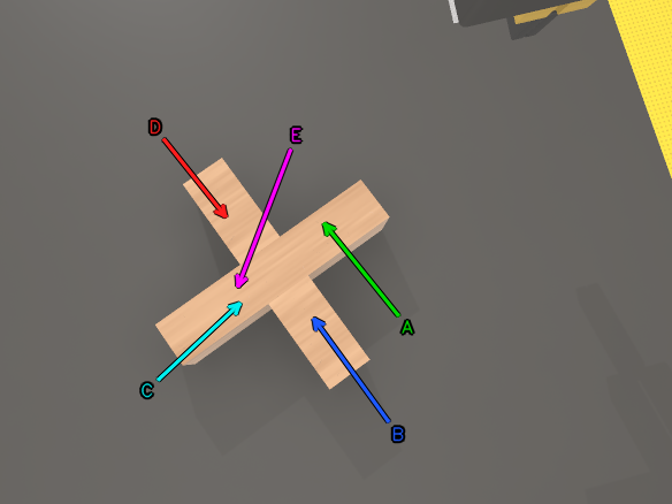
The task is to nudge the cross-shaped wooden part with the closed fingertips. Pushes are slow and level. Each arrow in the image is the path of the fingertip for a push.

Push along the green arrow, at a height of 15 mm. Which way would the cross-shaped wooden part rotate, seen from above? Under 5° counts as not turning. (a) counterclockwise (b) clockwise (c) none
a
